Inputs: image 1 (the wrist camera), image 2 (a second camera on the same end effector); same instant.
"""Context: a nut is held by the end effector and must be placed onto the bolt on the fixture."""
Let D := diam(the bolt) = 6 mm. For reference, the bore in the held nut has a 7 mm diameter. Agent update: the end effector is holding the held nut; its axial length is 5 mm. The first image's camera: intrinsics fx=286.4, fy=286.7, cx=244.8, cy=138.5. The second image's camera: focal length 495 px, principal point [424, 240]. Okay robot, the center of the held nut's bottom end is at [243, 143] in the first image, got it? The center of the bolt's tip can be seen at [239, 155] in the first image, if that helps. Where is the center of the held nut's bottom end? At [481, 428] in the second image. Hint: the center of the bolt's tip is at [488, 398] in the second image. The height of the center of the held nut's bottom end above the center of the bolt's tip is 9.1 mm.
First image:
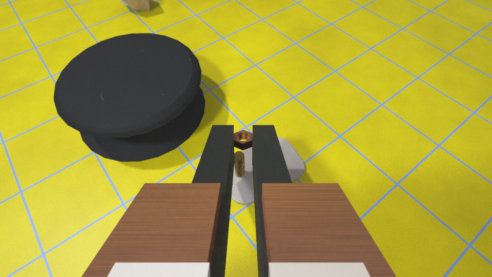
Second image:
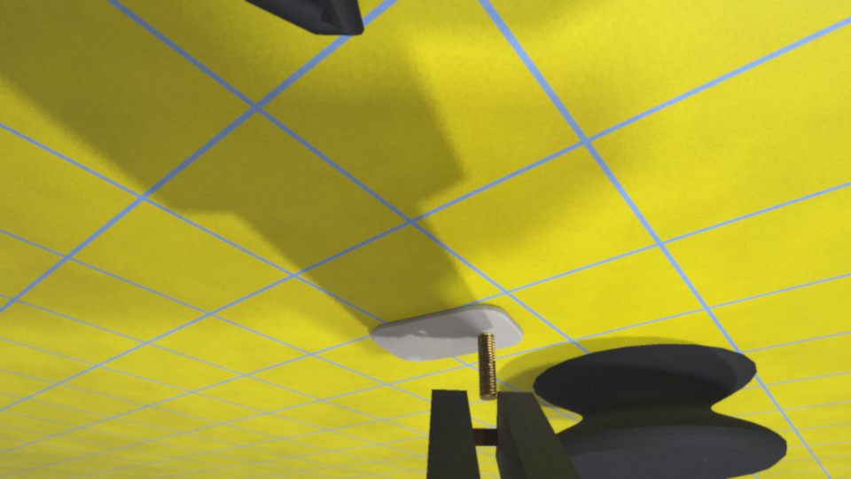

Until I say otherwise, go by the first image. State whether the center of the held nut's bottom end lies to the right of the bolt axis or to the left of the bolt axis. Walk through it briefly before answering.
Leading end at [243, 143], bolt at [239, 155]
Gap along the axis ≈ 9.1 mm
Pushed straight on, it lands at [243, 152]
Its miss has a component of 4.4 px to the right
Scale that way ≈ 1.79 px/mm
Offset = 4.4 / 1.79 = 2.5 mm
=> right
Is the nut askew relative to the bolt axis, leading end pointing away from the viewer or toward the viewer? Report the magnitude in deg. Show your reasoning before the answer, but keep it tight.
If it were straight, the nut would be seen about 34° from end-on
It's seen about 48° from end-on
Its rear end leans 48 - 34 = 14° away from the viewer, so its leading end points toward the viewer
=> 14° toward
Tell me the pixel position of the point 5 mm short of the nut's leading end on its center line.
[243, 136]
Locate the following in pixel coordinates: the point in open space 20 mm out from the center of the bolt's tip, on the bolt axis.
[238, 134]
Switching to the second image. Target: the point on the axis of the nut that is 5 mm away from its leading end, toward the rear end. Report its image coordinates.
[481, 445]
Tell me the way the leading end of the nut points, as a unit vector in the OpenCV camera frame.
[0.01, -0.94, 0.34]
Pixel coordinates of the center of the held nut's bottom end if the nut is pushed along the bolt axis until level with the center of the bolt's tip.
[480, 399]
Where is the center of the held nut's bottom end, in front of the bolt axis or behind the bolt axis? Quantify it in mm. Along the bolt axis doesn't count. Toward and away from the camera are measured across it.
1.3 mm behind
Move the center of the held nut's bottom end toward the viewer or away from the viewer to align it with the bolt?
toward
